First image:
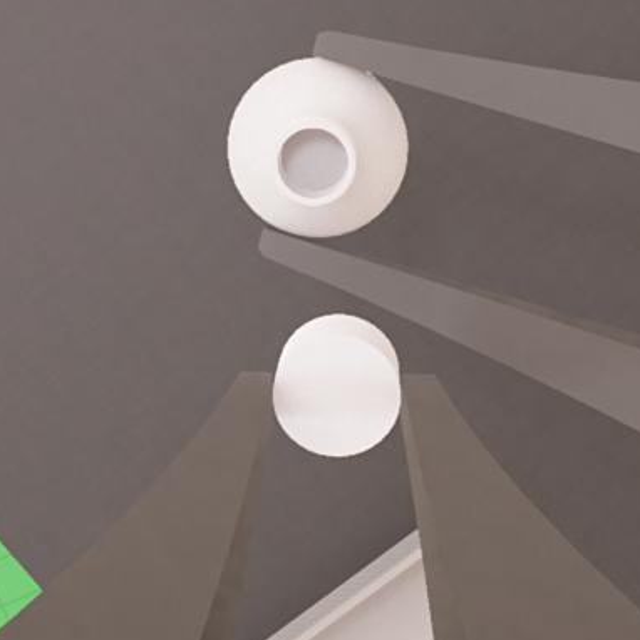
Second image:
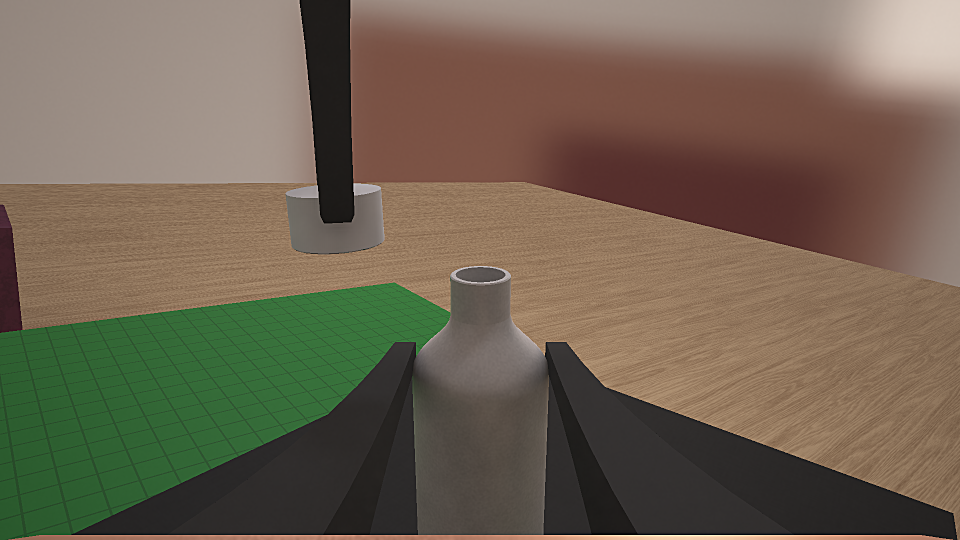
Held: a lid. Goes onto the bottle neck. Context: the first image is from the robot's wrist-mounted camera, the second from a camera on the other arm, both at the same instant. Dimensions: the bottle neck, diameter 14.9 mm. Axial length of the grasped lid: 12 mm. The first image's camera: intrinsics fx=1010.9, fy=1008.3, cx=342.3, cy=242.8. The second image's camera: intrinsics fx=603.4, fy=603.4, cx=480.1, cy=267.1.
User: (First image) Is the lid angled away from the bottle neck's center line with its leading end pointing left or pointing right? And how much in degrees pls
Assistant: right, 1.2°
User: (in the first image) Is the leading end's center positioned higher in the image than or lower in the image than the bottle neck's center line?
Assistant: lower
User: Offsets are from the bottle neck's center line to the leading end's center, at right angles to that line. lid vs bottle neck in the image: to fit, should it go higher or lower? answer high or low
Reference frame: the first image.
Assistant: high
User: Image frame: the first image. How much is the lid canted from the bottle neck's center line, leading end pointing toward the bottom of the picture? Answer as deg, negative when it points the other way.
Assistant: -1.1
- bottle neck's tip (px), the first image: (312, 163)
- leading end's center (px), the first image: (339, 371)
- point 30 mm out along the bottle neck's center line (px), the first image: (304, 186)
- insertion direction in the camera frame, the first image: [0.01, -0.19, 0.98]
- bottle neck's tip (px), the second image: (480, 274)
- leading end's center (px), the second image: (338, 243)
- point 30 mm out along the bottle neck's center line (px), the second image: (480, 150)
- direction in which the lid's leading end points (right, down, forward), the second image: [0.02, 0.96, 0.28]
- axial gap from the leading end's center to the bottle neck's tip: 12 mm
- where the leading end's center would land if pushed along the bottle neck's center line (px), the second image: (342, 293)
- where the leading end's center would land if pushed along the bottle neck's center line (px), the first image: (339, 351)
